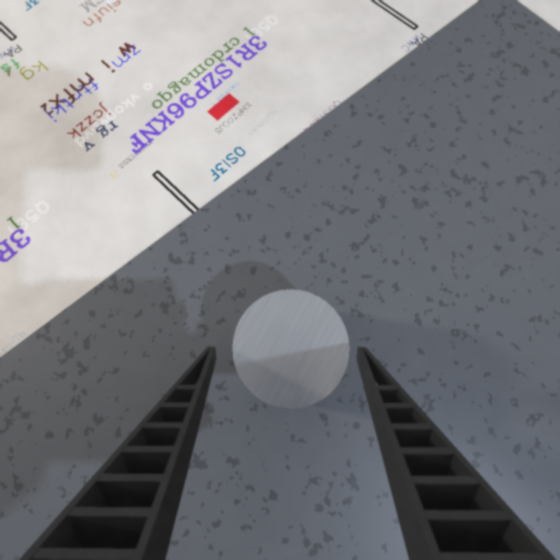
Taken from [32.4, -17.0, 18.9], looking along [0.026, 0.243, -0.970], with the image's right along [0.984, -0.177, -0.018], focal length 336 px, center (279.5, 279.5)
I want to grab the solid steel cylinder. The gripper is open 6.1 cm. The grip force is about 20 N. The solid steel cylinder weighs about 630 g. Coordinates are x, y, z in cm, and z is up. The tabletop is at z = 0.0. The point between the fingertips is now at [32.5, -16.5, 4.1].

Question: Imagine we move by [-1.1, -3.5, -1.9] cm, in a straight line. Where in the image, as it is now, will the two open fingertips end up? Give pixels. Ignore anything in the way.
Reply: [209, 434] and [342, 434]

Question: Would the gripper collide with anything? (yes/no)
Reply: no
